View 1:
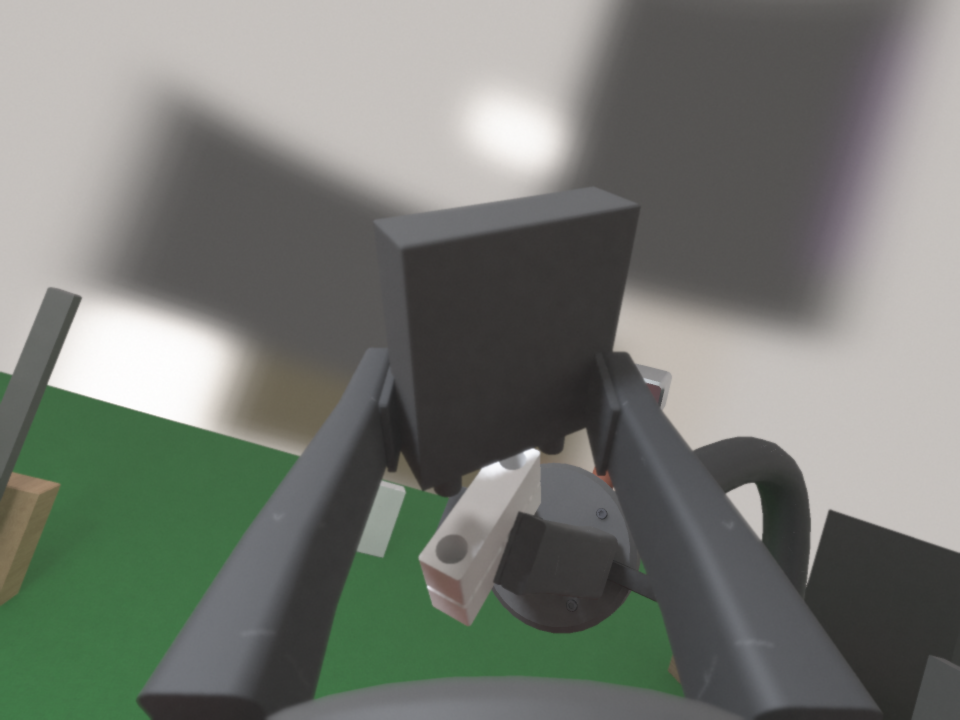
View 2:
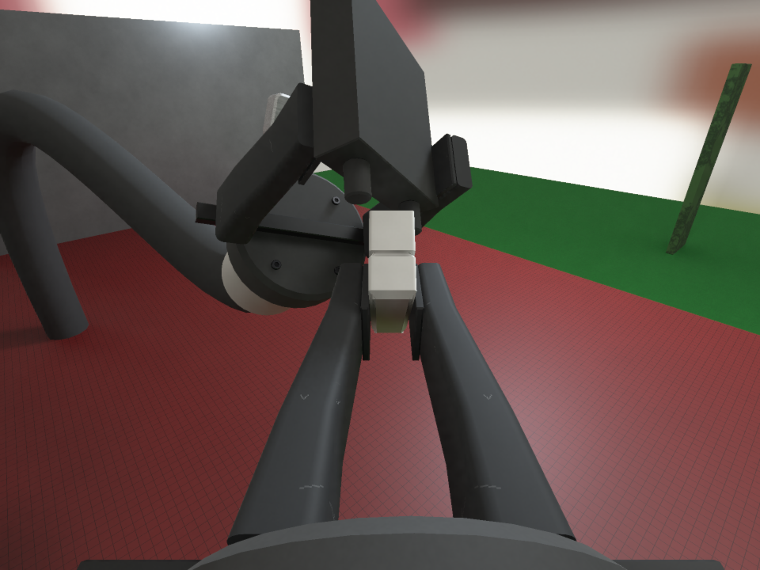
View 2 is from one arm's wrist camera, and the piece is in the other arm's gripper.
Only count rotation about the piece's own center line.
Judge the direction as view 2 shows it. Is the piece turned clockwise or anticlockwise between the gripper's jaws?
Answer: clockwise
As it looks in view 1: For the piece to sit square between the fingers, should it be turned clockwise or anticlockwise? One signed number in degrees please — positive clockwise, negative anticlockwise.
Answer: 29
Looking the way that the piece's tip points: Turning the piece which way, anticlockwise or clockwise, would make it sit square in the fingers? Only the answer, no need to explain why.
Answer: clockwise
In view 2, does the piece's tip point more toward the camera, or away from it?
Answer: toward
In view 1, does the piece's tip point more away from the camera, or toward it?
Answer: away
